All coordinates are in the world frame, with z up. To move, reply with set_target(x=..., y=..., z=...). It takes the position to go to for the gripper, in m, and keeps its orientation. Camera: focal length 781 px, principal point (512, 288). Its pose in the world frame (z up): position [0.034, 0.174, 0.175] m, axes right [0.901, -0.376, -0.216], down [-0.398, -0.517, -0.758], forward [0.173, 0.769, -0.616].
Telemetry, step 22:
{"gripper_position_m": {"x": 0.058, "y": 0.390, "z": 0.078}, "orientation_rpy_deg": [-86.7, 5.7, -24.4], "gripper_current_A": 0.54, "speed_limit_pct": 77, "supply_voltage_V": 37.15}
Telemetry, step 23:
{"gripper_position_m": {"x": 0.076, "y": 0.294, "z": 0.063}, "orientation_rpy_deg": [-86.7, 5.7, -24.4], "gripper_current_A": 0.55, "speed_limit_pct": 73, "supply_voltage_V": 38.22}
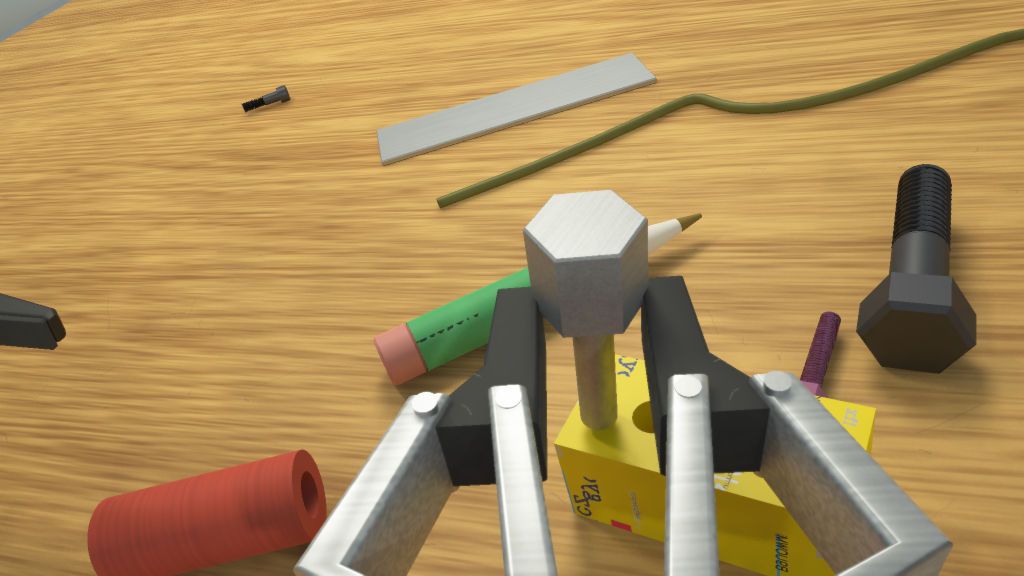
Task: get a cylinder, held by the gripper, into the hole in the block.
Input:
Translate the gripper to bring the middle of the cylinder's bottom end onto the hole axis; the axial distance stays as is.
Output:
set_target(x=0.088, y=0.289, z=0.063)
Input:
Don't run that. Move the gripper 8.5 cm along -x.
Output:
set_target(x=-0.009, y=0.294, z=0.063)
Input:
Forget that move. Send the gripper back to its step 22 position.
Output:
set_target(x=0.058, y=0.390, z=0.078)
